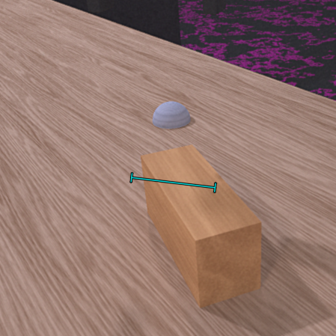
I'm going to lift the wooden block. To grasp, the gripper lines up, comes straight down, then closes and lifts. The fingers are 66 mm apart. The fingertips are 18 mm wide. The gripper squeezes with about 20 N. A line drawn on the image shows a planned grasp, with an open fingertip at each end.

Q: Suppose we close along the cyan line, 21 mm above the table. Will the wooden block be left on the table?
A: Yes.
